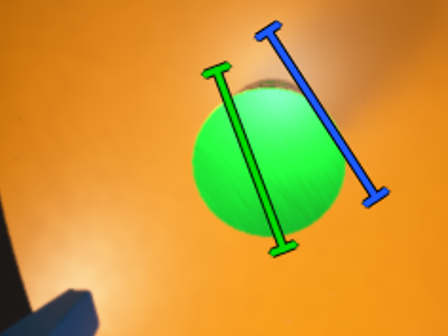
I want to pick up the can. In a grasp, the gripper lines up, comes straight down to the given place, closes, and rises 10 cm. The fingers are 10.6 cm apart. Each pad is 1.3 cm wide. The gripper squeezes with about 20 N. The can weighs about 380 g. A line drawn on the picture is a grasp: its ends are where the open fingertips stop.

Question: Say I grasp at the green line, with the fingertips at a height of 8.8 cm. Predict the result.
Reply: It's held firmly, and lifts cleanly.
